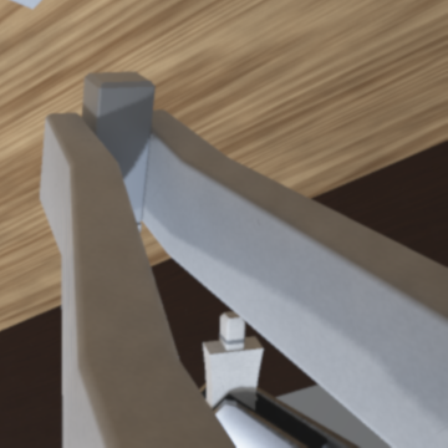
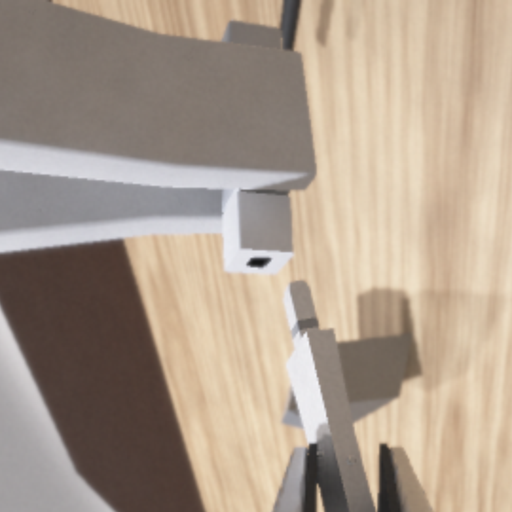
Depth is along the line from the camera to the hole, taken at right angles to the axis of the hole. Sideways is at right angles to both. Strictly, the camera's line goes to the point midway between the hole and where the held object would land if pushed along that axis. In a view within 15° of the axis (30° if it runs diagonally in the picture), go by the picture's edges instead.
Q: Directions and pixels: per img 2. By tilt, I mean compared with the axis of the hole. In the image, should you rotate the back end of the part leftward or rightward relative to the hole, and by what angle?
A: Leftward, 10°
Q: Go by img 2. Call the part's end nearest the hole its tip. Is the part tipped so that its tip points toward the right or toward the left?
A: Its tip points toward the left.
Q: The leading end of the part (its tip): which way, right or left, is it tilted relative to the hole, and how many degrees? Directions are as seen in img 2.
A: Left, 10°
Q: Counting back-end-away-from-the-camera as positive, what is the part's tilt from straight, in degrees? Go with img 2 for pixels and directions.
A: -7 degrees
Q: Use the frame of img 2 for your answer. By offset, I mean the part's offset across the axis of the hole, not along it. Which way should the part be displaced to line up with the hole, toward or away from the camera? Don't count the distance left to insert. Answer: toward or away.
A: away
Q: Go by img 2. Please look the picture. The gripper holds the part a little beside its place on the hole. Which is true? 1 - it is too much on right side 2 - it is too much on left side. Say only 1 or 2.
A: 1
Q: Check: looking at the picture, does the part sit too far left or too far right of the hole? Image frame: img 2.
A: Too far right
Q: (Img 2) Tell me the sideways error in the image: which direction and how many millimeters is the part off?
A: Right, 5.8 mm
